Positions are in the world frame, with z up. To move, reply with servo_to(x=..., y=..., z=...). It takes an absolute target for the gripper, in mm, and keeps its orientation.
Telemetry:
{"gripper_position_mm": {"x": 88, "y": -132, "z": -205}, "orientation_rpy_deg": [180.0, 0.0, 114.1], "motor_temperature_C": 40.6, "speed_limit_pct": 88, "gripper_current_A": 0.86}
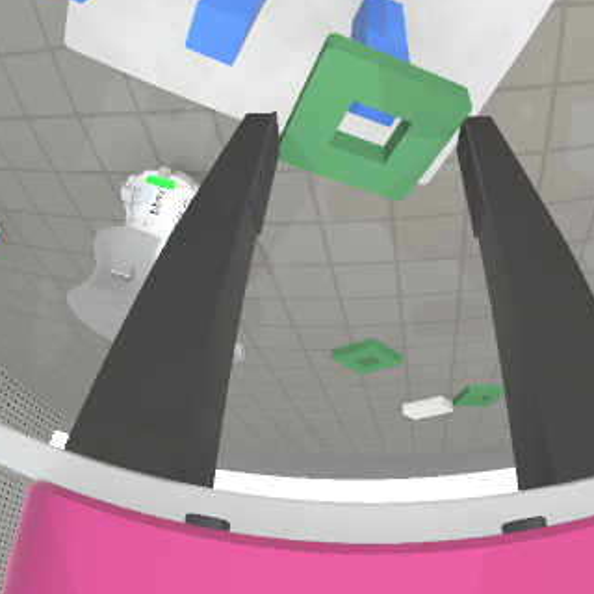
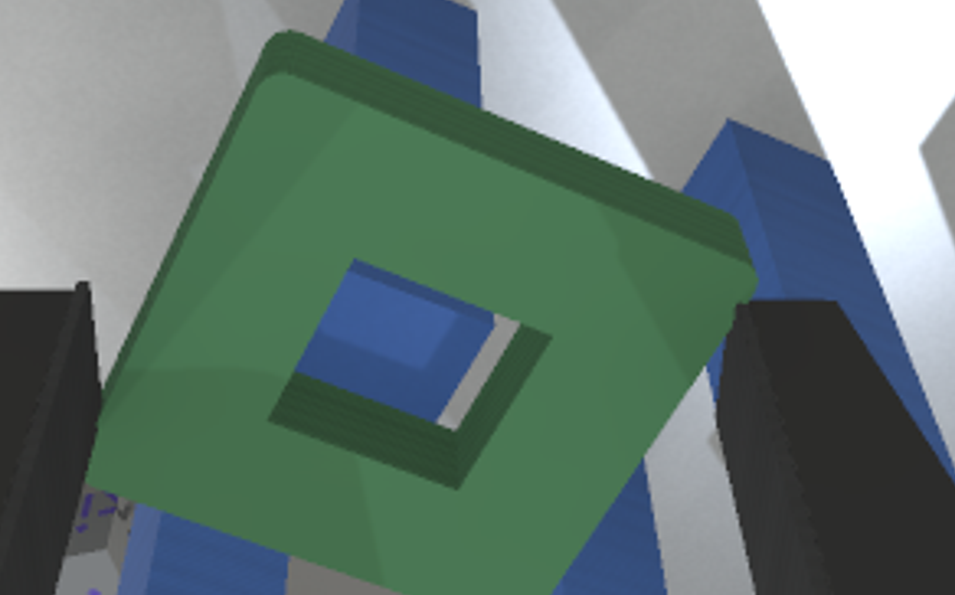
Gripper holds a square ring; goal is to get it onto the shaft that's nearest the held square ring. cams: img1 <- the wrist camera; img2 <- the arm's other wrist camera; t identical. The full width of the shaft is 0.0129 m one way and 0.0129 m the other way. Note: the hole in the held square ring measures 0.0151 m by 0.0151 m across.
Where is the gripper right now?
{"x": 88, "y": -132, "z": -205}
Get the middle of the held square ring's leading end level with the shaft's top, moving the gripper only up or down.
servo_to(x=88, y=-132, z=-206)
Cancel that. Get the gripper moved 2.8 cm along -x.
servo_to(x=60, y=-132, z=-205)
